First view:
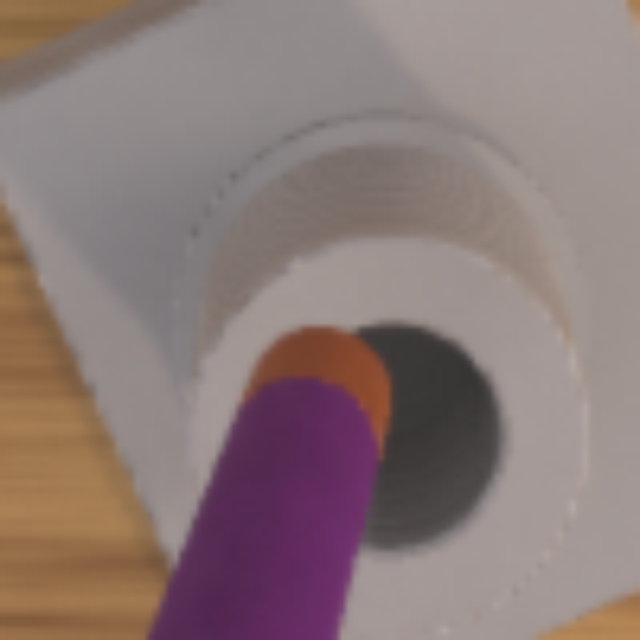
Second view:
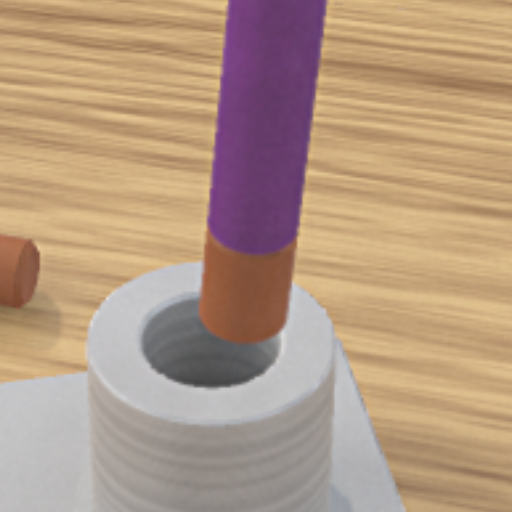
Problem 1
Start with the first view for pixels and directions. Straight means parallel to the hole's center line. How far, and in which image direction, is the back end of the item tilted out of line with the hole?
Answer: 5° to the left
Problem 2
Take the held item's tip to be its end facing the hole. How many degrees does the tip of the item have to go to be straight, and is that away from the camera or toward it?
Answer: 4°, toward the camera
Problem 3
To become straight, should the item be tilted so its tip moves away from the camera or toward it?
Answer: It should be tilted so its tip moves toward the camera.
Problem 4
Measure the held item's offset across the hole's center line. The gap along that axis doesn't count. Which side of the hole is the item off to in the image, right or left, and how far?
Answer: Left, 4.8 mm
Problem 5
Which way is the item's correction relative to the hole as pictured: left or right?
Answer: Right
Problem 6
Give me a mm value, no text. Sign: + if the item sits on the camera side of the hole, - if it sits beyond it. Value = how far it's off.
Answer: 6.4
